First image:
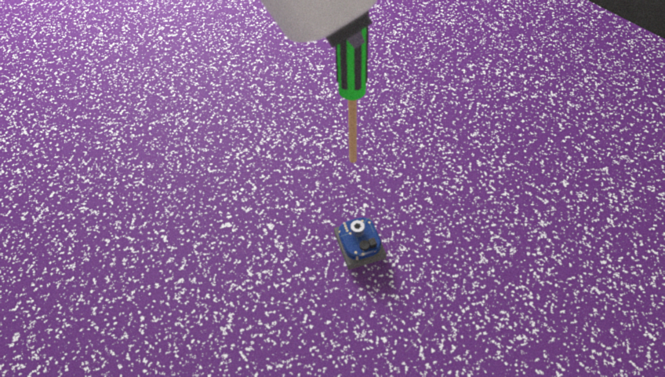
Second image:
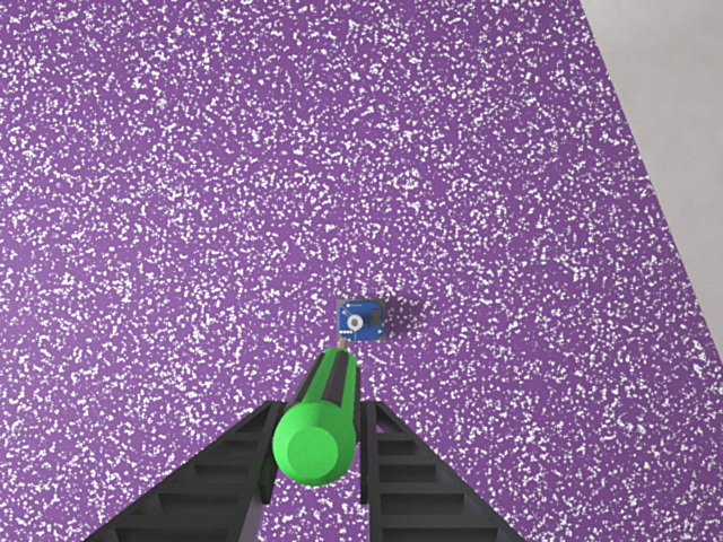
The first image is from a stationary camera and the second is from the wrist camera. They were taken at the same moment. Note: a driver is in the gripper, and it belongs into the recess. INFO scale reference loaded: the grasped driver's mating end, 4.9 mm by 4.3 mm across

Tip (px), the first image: [353, 160]
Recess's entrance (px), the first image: [357, 226]
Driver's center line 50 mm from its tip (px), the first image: [352, 100]
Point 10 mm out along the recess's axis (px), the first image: [357, 218]
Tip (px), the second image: [344, 341]
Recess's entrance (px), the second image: [355, 322]
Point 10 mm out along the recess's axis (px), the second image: [354, 324]
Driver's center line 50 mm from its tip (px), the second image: [337, 365]
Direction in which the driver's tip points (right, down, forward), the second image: [0.00, 0.03, 1.00]
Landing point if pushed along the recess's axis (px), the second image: [348, 325]
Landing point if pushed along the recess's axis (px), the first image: [353, 222]
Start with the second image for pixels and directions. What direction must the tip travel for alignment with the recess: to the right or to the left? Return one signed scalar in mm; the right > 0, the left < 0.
4.1
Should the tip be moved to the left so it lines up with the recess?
No
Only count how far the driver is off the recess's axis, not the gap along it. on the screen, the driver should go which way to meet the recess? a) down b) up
b
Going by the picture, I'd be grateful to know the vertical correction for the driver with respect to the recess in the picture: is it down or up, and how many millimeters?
Up, 1.6 mm
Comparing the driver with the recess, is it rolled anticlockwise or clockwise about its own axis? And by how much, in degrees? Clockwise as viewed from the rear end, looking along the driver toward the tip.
Can't tell exactly from this view: probably between 16° clockwise and 20° anticlockwise. I'd look again from closer, or from another side.
